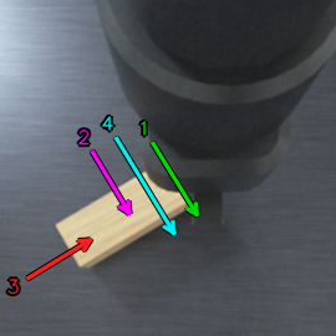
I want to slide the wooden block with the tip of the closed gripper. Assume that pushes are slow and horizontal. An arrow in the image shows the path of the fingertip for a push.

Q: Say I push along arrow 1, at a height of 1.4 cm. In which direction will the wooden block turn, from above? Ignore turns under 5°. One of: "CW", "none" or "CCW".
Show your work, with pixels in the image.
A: The push goes from [152, 143] to [196, 214].
In the image, it goes mostly down.
The center of mass is at [129, 213].
The push's line passes right of the center of mass.
Pushing down, right of the center of mass, turns it clockwise.
Answer: CW
